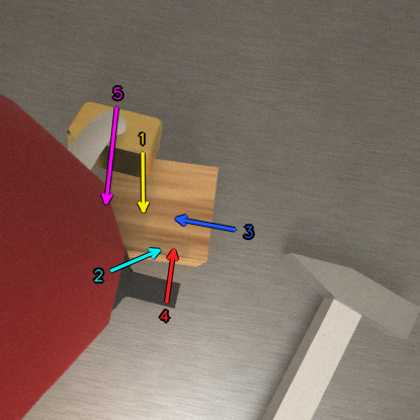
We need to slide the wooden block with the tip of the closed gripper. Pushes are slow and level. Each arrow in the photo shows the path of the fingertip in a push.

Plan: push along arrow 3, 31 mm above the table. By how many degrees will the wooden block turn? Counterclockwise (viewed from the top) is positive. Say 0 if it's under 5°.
0
